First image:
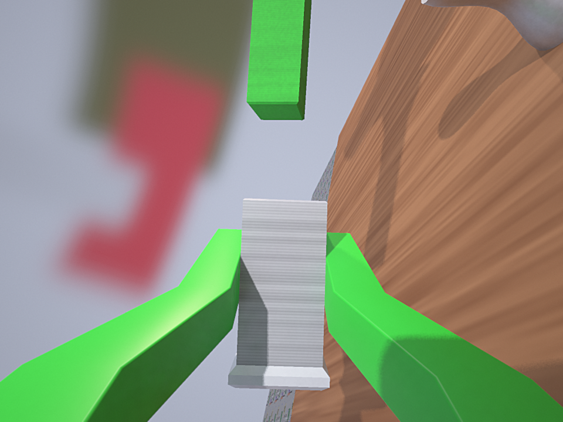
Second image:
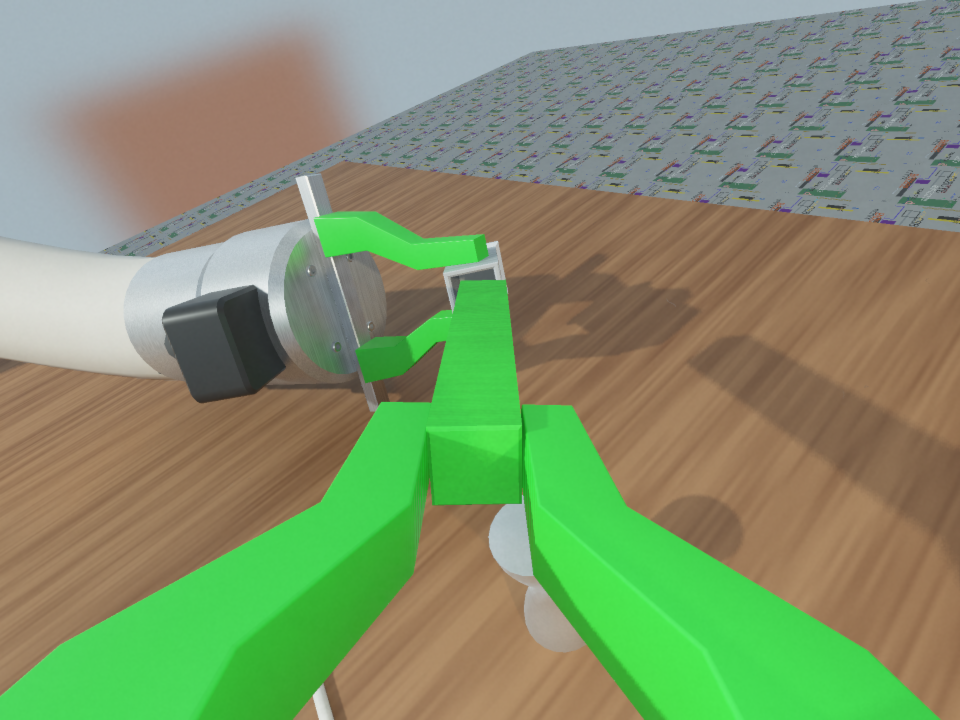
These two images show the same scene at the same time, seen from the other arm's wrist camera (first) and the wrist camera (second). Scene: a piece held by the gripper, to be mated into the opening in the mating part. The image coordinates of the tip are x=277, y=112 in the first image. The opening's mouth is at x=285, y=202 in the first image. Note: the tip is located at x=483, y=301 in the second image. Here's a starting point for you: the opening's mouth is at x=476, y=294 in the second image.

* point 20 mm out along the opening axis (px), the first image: x=287, y=129
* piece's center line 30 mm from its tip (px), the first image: x=283, y=9
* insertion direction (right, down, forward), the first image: [-0.03, 1.00, -0.04]
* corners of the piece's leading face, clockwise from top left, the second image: x=462, y=281, x=504, y=281, x=504, y=321, x=464, y=321
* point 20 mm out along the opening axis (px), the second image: x=475, y=308
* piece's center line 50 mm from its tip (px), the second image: x=480, y=363
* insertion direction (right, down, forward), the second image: [-0.02, -0.35, 0.94]
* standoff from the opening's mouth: 25.8 mm
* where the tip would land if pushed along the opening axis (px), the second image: x=483, y=284
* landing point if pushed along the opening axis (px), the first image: x=273, y=202
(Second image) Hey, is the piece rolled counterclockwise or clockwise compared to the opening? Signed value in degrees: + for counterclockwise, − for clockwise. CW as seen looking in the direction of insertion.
-10
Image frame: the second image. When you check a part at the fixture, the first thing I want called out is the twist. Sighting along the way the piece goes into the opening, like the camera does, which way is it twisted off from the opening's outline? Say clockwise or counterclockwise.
clockwise
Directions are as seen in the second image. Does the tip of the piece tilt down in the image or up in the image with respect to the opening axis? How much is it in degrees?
up, 2 deg
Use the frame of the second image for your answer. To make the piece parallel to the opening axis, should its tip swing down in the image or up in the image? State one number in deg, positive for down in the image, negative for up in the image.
+2
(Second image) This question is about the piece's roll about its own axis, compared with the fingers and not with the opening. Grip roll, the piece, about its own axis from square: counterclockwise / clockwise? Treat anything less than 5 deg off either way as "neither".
neither
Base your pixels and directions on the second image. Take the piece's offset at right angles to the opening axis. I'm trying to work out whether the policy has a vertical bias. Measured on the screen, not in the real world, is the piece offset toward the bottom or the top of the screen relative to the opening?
Top
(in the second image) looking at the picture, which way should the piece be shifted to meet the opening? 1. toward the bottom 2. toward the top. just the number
1
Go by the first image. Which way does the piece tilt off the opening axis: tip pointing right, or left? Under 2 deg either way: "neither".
neither
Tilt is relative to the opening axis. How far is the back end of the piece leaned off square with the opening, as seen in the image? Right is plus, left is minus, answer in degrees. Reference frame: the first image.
2°
